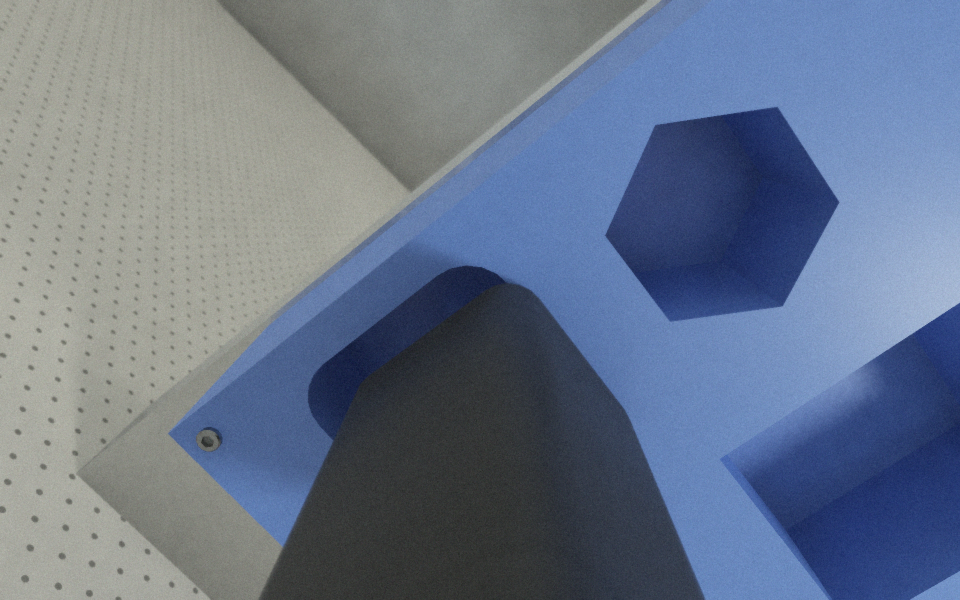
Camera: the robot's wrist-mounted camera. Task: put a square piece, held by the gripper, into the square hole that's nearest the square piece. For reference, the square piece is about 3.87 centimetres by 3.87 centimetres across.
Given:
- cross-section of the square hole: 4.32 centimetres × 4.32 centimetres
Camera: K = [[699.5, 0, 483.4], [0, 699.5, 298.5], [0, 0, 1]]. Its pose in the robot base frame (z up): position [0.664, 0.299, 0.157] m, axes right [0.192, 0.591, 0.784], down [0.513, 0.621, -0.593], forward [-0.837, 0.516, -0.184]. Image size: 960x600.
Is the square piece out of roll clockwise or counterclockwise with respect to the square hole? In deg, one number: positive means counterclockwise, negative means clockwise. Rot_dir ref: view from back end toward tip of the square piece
-1

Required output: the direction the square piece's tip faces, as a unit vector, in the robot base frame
[-0.94, 0.33, 0.00]

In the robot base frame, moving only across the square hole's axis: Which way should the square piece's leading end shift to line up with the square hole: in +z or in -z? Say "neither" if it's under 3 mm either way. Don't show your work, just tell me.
-z

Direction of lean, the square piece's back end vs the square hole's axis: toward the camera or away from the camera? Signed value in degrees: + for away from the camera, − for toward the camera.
-1

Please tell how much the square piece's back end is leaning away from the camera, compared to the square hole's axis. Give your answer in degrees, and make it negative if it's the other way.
-1

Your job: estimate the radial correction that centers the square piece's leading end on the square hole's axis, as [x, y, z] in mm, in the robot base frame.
[-1.4, -4.1, -4.8]

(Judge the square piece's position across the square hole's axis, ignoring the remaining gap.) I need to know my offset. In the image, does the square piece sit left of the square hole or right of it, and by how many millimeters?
Right of it, 6.4 mm

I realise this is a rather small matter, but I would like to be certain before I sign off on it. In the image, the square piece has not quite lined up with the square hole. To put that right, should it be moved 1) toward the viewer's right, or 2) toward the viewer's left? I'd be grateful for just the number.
2

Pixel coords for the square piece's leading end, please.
(493, 416)

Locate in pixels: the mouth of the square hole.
(457, 410)

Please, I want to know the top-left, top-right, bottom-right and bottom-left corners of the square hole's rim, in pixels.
(287, 392), (476, 245), (625, 428), (440, 554)

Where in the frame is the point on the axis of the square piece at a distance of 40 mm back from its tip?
(492, 559)

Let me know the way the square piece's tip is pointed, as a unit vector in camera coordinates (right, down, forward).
[0.02, -0.28, 0.96]

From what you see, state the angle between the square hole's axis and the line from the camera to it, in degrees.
26 degrees

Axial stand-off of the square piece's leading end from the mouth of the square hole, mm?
1.7 mm

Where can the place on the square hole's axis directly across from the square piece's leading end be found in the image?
(457, 414)

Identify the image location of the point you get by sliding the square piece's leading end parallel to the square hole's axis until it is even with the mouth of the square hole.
(493, 412)
